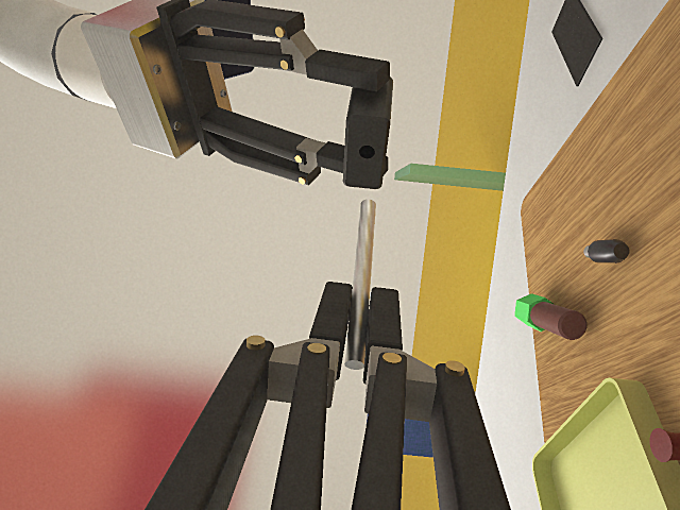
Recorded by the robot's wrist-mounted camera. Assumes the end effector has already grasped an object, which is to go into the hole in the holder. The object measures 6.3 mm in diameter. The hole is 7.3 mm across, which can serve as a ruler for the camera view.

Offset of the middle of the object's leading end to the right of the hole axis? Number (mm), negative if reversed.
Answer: 3.1

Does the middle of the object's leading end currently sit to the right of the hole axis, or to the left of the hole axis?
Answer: right

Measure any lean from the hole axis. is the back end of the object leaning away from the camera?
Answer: yes

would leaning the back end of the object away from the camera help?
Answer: no

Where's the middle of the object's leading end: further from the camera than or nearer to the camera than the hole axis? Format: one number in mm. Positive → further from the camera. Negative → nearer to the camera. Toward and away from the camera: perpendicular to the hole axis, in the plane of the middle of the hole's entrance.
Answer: -0.6
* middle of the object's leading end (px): (368, 204)
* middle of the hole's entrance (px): (366, 152)
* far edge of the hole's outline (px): (366, 158)
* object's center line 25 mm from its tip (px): (364, 252)
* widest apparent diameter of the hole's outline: 16 px
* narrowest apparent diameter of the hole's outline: 13 px
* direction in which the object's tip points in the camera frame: [0.10, -0.77, 0.63]
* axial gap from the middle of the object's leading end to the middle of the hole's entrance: 35.4 mm
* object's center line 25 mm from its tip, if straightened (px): (363, 251)
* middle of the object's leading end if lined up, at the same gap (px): (360, 205)
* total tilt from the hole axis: 2.0°
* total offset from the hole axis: 3.2 mm
